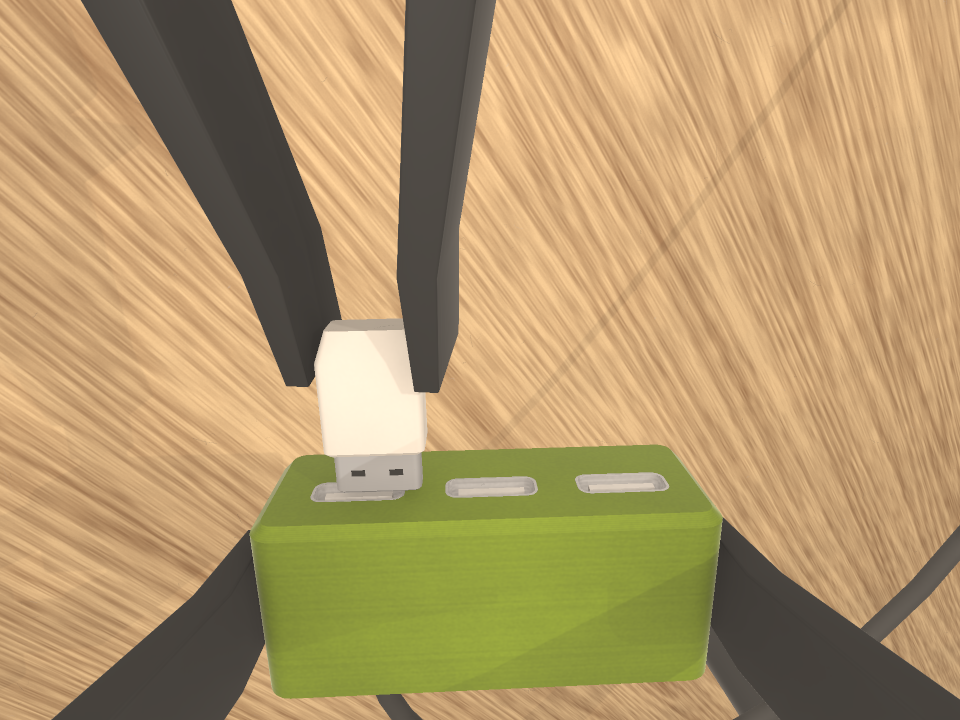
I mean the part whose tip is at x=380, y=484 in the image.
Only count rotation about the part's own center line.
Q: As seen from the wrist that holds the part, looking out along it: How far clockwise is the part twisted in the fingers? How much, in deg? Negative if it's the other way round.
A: -10

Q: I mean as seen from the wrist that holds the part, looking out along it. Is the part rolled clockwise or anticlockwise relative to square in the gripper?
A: Anticlockwise

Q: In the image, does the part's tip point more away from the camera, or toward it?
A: Away

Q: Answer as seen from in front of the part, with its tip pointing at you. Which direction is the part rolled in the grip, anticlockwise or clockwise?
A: Clockwise

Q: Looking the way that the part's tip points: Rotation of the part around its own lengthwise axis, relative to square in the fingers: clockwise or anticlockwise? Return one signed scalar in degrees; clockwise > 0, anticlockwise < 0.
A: -10
